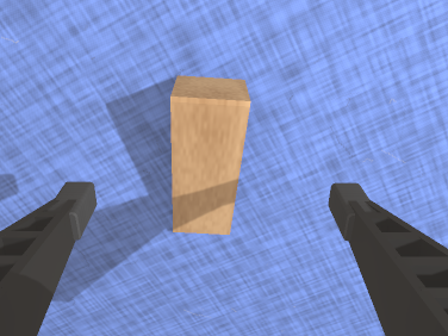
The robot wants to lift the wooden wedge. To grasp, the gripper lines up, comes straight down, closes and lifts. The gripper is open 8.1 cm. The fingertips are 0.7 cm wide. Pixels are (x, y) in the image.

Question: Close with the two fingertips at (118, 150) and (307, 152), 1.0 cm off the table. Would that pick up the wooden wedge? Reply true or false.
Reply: true
